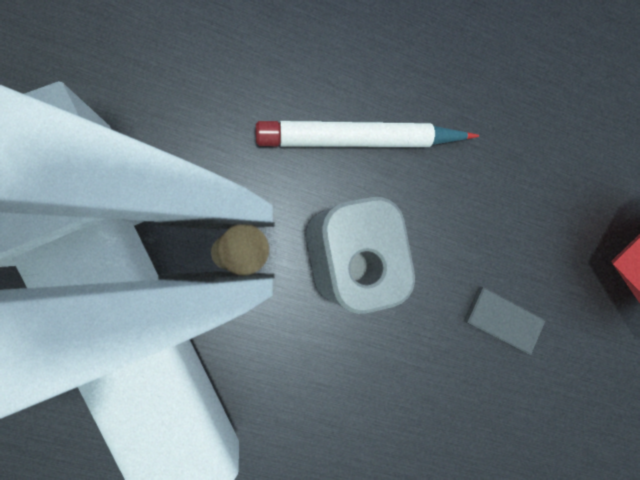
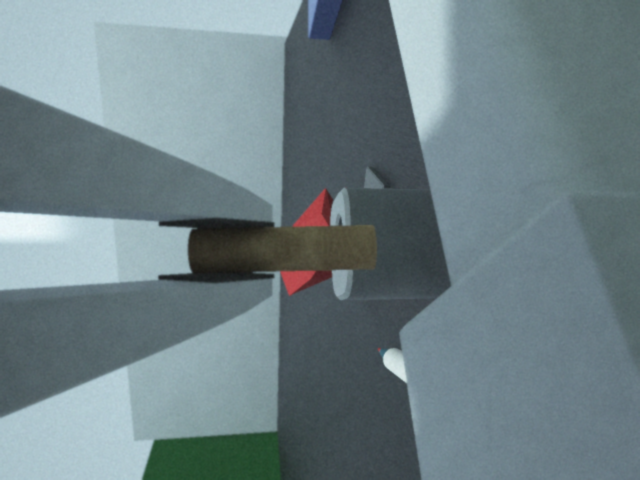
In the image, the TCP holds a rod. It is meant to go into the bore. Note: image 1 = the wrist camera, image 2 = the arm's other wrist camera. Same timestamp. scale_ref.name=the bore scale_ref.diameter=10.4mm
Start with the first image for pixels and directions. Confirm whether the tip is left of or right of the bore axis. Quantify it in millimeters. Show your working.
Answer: Tip at (228, 252), bore at (367, 268)
Gap along the axis ≈ 0.7 mm
Pushed straight in, it lands at (229, 252)
Its miss has a component of 138.6 px left
Scale that way ≈ 3.38 px/mm
Offset = 138.6 / 3.38 = 41.0 mm
Answer: left, 41.0 mm
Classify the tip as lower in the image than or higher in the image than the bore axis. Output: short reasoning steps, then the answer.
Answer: Tip at (228, 252), bore at (367, 268)
Gap along the axis ≈ 0.7 mm
Pushed straight in, it lands at (229, 252)
Its miss has a component of 16.5 px up in the image
Scale that way ≈ 3.41 px/mm
Offset = 16.5 / 3.41 = 4.8 mm
Answer: higher
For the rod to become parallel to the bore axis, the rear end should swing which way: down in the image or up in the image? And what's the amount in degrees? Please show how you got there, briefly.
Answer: Tip at (228, 252)
30 mm back along its center line: (239, 250)
If it were straight, that would be at (224, 253)
The difference has a component of 2.9 px up in the image
At about 4.69 px/mm, that's 2.9 / 4.69 = 0.6 mm
Its rear end leans asin(0.6 / 30) = 1° that way, so its tip points down in the image
Answer: down, 1°
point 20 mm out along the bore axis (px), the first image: (390, 271)
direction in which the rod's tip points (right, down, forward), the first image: [-0.29, 0.04, 0.96]
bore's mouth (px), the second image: (338, 232)
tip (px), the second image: (372, 247)
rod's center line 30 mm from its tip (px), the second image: (235, 250)
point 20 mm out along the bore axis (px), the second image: (275, 232)
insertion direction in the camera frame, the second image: [0.99, 0.00, 0.15]
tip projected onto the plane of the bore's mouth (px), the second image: (375, 247)
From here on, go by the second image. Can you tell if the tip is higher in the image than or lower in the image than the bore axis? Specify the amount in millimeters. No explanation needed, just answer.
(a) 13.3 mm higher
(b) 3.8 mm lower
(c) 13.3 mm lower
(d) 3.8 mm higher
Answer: b
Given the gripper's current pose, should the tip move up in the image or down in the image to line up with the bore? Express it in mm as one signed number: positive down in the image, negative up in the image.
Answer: -3.8
